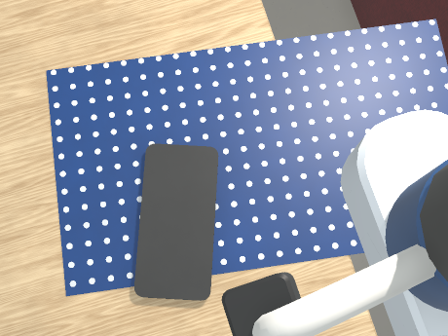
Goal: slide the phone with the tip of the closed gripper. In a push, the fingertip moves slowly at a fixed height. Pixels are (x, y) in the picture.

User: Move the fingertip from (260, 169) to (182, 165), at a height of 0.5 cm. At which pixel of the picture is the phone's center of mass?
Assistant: (177, 220)

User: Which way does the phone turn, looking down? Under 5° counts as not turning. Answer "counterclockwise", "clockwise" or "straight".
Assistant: counterclockwise
